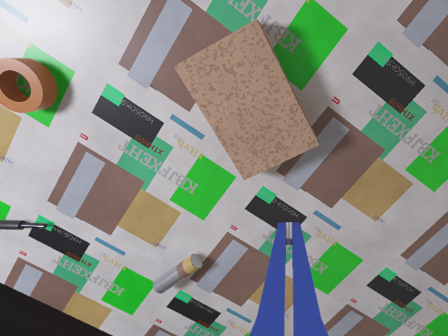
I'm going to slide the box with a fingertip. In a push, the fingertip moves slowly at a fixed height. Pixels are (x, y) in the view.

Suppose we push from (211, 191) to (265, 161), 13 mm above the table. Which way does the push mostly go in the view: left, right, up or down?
right

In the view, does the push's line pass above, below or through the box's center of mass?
Below it

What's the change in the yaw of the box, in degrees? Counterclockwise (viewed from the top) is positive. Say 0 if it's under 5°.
17
